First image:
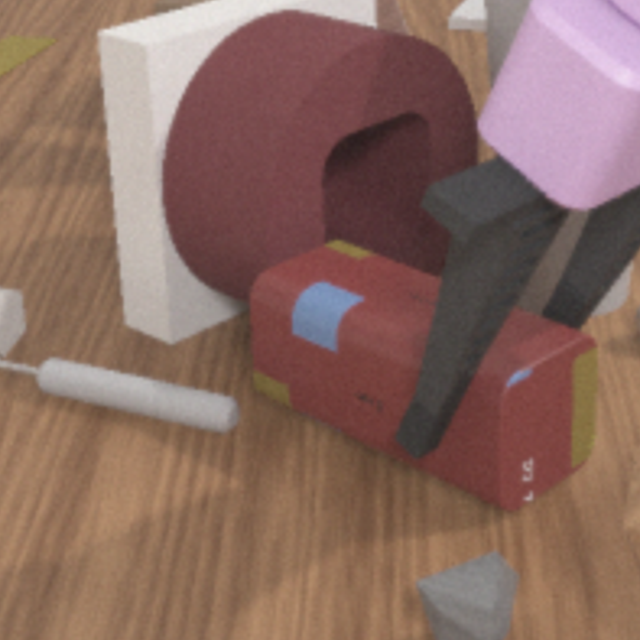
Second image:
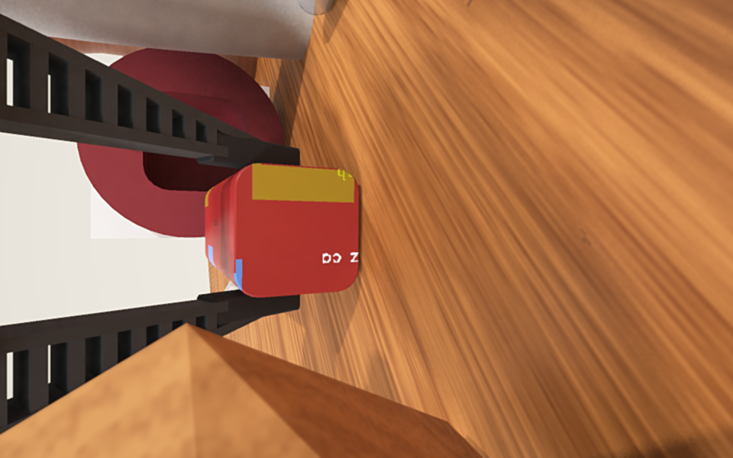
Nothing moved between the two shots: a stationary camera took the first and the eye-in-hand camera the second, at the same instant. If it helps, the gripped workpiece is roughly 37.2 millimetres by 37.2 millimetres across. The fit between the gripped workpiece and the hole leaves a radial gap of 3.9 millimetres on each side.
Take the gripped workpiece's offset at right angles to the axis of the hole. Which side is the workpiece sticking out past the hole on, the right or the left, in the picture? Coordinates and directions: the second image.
right
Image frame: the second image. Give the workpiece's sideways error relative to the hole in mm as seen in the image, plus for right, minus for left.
+21.1 mm
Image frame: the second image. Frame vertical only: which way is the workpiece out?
Toward the bottom
